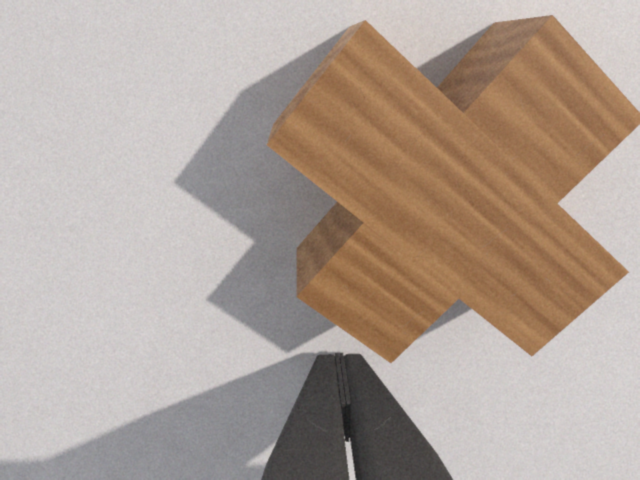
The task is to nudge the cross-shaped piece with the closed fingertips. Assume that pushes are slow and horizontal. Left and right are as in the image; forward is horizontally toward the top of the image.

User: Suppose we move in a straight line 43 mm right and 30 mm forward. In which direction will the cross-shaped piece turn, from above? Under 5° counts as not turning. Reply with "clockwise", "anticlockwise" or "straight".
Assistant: anticlockwise

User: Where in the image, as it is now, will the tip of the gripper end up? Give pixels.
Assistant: [508, 268]
